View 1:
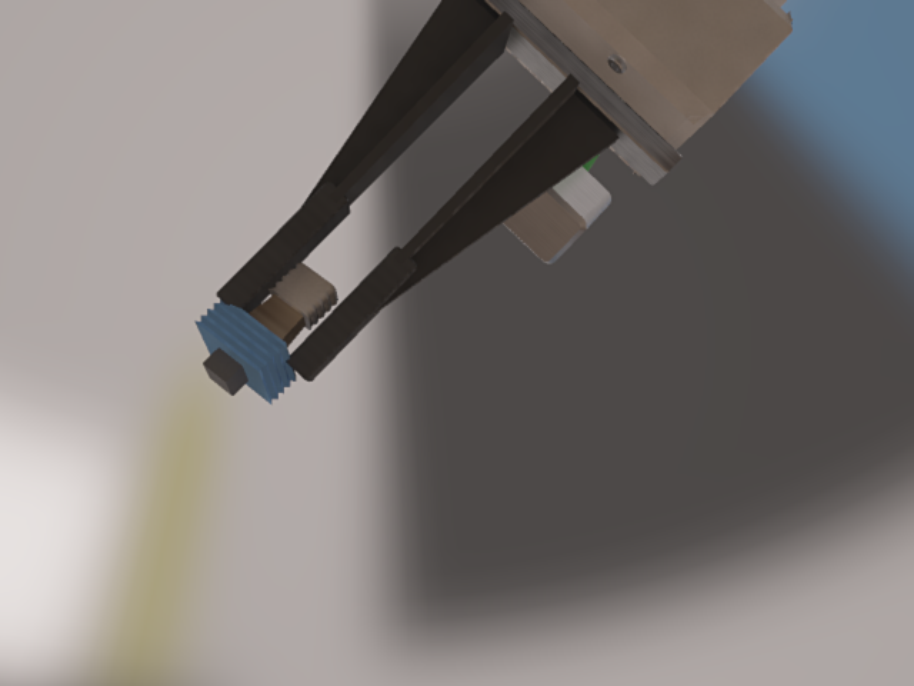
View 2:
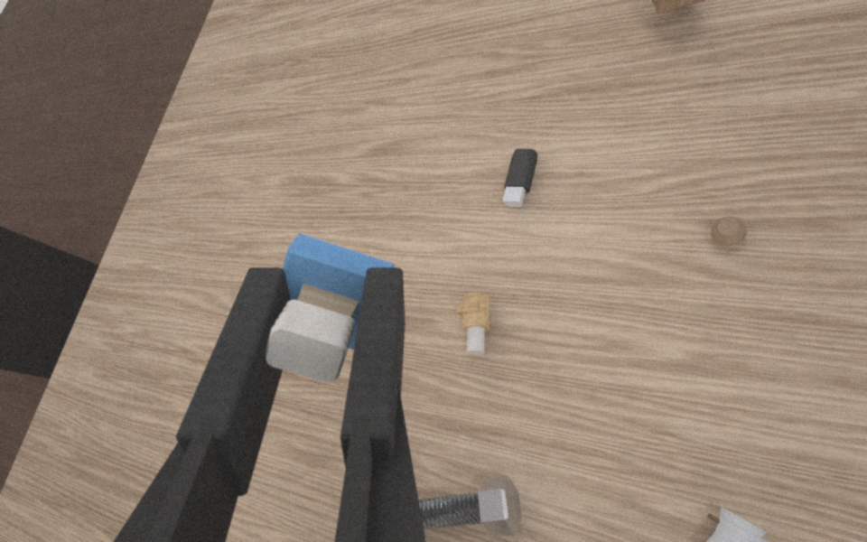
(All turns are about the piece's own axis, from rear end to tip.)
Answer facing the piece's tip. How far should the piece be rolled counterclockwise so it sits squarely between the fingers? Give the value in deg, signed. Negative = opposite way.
-19
